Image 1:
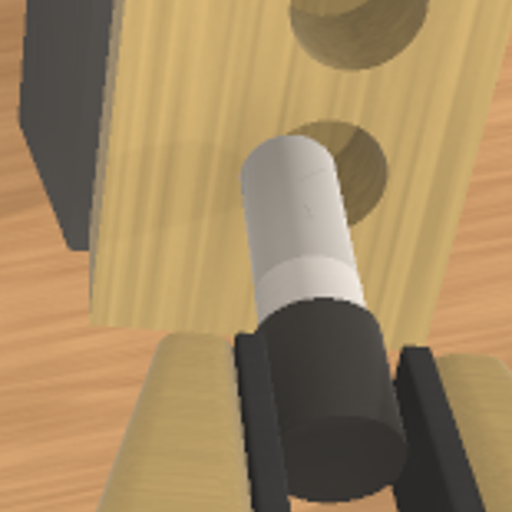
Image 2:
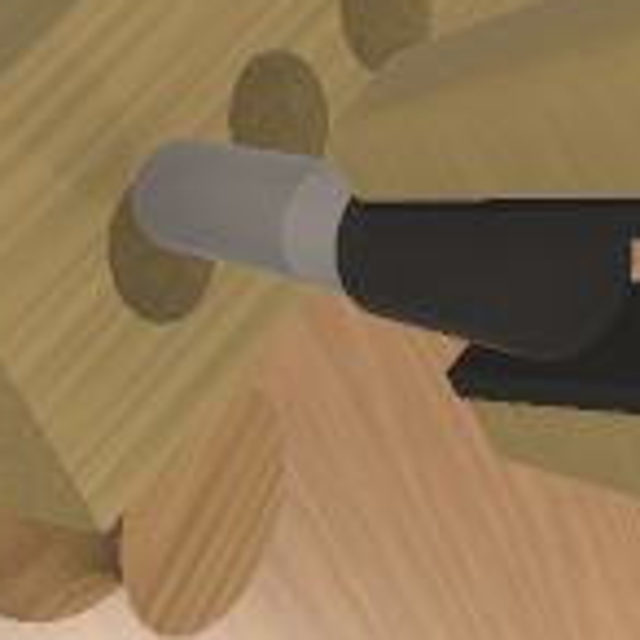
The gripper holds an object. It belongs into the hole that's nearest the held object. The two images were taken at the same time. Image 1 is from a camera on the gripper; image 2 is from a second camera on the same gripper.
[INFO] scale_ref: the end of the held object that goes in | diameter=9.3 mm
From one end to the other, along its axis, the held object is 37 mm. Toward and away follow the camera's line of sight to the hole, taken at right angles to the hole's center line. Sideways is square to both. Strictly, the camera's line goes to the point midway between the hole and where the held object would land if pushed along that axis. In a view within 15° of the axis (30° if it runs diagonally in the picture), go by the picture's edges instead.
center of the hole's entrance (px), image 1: [322, 178]
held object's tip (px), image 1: [286, 168]
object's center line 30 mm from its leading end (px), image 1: [324, 394]
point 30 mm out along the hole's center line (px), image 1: [379, 338]
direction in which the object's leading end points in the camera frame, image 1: [0.05, -0.69, 0.72]
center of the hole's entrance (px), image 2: [163, 247]
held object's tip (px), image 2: [174, 192]
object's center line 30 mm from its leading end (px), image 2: [470, 254]
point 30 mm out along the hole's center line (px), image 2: [508, 252]
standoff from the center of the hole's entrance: 2.2 mm
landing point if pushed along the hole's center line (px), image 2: [153, 192]
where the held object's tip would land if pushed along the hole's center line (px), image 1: [283, 158]
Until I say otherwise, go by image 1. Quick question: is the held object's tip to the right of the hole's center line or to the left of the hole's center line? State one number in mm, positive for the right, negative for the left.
-3.1
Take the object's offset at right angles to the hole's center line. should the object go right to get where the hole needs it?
yes
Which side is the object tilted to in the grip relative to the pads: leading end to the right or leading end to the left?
left
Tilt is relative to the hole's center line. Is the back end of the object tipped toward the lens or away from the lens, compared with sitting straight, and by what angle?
Away from the lens, 13°
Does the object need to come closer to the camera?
No.
